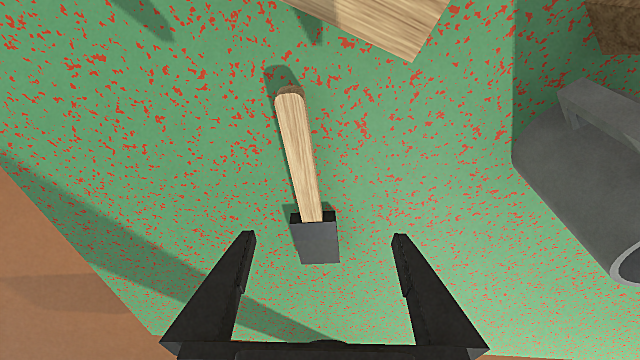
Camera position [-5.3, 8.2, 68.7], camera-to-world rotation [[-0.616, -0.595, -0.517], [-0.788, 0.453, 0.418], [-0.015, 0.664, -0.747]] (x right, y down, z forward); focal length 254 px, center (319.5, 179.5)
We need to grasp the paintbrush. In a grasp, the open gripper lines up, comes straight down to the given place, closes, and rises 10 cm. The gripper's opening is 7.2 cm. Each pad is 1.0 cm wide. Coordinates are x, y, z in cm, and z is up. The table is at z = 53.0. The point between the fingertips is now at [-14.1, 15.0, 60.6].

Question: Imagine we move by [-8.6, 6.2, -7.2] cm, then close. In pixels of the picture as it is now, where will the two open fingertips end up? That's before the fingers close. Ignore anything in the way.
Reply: [291, 239] and [362, 240]

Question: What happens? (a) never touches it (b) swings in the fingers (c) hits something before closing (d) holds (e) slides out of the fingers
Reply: d
